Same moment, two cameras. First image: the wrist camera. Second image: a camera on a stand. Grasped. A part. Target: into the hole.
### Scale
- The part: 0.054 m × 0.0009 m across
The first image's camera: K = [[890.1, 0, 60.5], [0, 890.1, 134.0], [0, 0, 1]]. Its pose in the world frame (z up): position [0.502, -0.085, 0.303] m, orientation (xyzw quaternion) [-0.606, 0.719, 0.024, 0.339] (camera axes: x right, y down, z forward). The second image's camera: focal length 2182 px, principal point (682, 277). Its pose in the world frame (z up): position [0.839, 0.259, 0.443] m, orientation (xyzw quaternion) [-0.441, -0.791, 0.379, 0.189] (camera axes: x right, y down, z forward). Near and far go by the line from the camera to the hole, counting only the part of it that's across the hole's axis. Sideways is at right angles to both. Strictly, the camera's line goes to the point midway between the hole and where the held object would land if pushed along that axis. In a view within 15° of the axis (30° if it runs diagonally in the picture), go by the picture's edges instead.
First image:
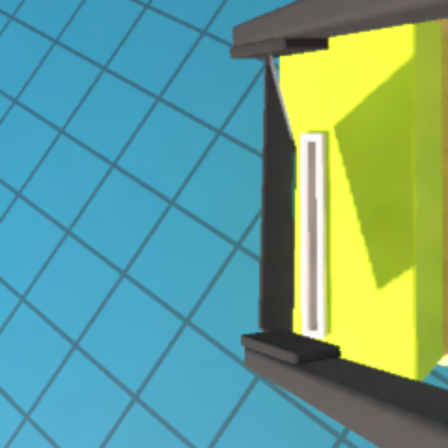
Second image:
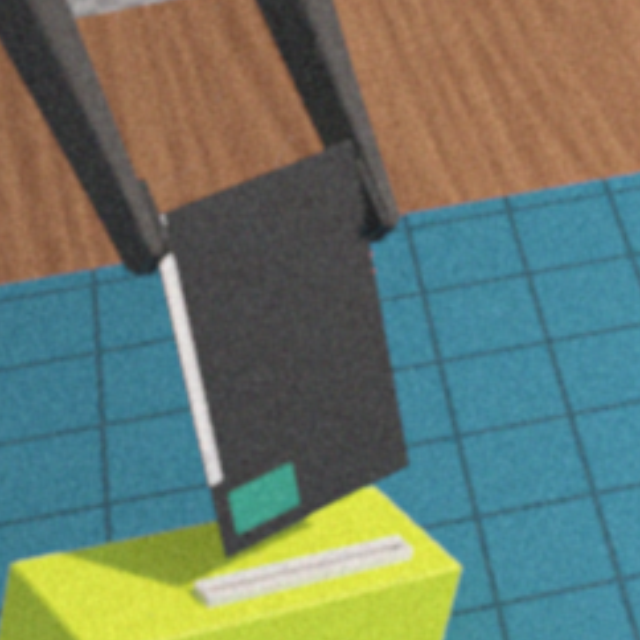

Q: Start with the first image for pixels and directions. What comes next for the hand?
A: Tilt the part's back end 8 degrees down in the image and 20 degrees farther from the camera, pivoting on its tip. Then guide it straight in.
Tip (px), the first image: (293, 242)
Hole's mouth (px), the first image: (312, 236)
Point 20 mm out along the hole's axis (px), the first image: (288, 244)
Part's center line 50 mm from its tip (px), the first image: (279, 213)
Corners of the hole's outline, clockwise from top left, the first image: (307, 140), (315, 140), (317, 331), (308, 330)
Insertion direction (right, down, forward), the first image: [0.56, -0.02, 0.83]
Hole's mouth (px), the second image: (307, 565)
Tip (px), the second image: (320, 511)
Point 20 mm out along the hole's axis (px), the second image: (323, 495)
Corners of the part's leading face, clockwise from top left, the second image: (229, 556), (403, 467), (405, 468), (232, 557)
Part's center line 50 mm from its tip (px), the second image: (282, 322)
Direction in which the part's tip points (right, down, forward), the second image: [0.11, 0.91, 0.40]
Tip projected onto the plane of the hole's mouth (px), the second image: (307, 565)
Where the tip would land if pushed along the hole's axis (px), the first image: (312, 236)
